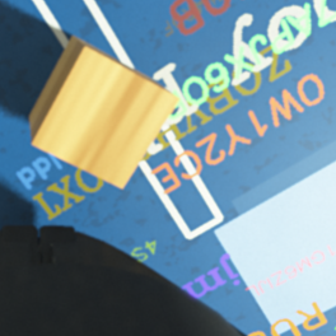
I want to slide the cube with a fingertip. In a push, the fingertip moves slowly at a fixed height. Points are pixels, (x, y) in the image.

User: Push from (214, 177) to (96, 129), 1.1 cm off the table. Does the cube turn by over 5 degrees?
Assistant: Yes
